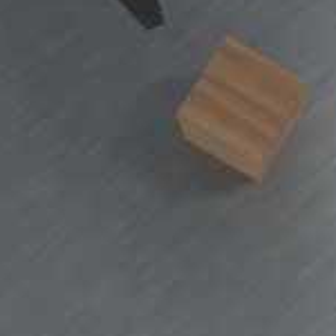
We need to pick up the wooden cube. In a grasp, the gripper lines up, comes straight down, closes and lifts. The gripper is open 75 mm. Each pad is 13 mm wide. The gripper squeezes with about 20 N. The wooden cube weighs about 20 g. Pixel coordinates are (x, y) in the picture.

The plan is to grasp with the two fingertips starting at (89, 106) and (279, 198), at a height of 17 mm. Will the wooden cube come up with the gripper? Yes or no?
No
